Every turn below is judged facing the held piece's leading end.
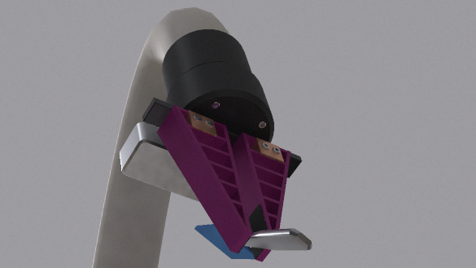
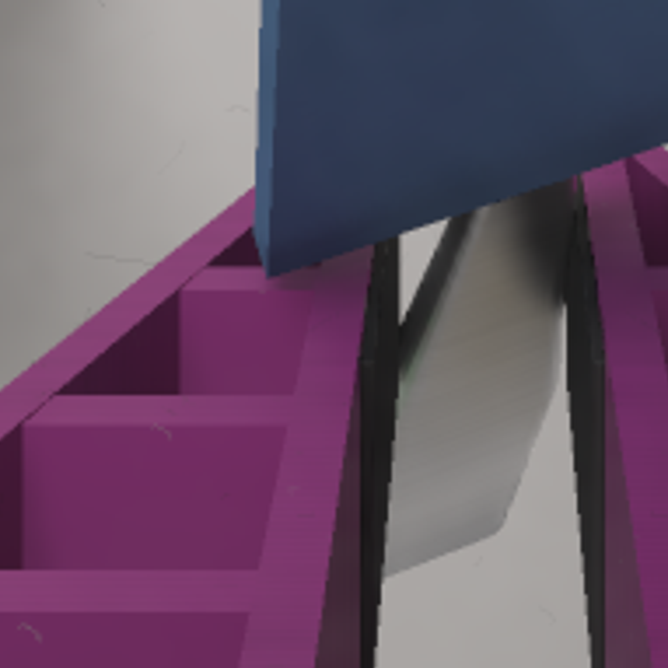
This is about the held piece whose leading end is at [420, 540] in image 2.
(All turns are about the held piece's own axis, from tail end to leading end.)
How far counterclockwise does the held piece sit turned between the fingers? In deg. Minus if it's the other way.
-20
